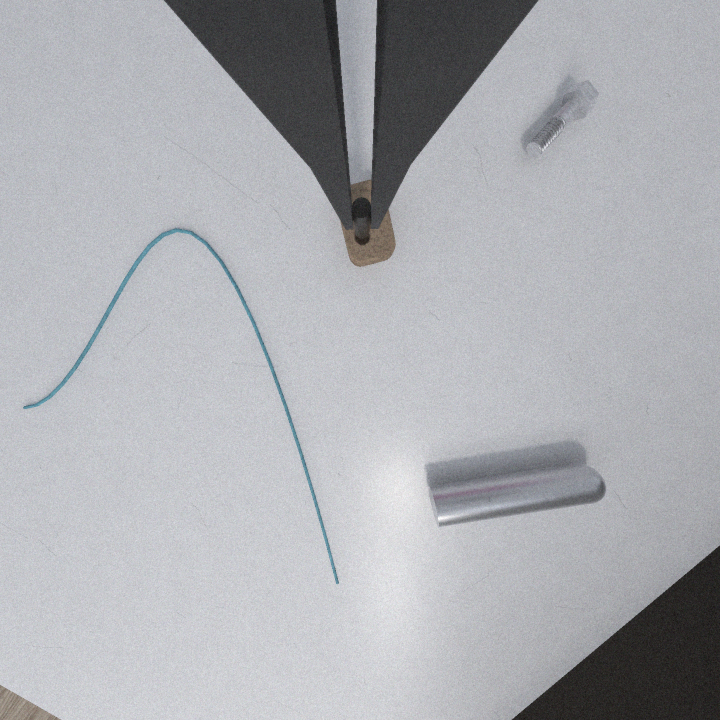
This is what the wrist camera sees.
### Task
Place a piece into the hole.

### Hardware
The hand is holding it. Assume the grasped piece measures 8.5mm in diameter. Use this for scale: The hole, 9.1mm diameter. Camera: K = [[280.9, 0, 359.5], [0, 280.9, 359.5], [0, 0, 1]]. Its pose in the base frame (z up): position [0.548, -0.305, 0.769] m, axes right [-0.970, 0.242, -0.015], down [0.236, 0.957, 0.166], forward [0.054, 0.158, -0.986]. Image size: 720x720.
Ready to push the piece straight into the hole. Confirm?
Yes. It's lined up and straight, so push it straight in.
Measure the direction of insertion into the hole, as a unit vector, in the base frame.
[0.00, 0.00, -1.00]
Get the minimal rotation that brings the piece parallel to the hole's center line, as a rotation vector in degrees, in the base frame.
[0, 0, 0]
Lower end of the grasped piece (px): (362, 230)
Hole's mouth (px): (362, 236)
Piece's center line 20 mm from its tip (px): (361, 218)
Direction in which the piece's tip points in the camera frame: [0.02, -0.16, 0.99]
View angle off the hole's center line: 14°
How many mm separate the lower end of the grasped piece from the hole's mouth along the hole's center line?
Hard to tell when looking along the axis: probably 0 to 19 mm. A look from the side would help.
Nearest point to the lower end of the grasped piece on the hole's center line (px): (362, 230)
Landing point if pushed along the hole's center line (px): (362, 236)
